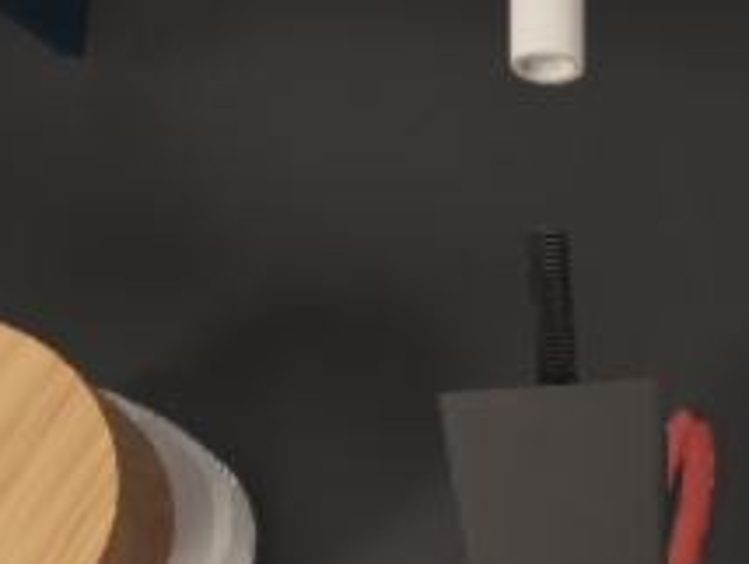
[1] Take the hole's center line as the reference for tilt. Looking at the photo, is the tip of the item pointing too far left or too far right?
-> It's pointing too far left.

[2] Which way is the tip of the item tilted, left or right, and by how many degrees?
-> Left, 4.5 degrees
